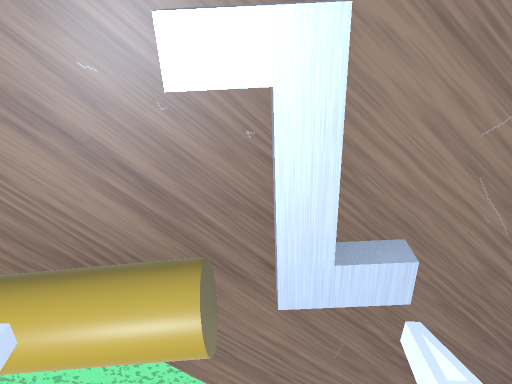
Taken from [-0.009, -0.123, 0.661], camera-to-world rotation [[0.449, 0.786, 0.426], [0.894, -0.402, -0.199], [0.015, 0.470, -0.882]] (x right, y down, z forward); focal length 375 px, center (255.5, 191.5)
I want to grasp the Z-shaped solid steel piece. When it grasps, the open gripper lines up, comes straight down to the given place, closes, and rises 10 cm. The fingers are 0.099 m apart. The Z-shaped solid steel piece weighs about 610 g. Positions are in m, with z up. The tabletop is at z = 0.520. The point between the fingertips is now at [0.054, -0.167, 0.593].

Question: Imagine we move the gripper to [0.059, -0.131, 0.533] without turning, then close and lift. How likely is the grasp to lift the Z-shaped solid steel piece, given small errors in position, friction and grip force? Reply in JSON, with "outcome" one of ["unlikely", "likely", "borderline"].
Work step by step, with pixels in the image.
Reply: Open fingertips: [181, 184] and [439, 184]
Their height above the table: 0.013 m
Way in: clear.
The fingers overlap it by 0.003 m from their tips.
Width at the pads: 0.023 m
Once gripped, the pads press on it head-on.
Weight: about 610 g
Center of mass: [304, 178], 0.001 m horizontally from the middle of where it's gripped
The pads can hold that.
Answer: {"outcome": "likely"}

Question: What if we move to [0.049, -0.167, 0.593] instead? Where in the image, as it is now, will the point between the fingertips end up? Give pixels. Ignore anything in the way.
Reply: [200, 319]

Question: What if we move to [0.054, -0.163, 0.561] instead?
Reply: [230, 250]

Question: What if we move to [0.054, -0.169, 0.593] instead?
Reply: [203, 334]

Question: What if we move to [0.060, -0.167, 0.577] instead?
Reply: [224, 302]
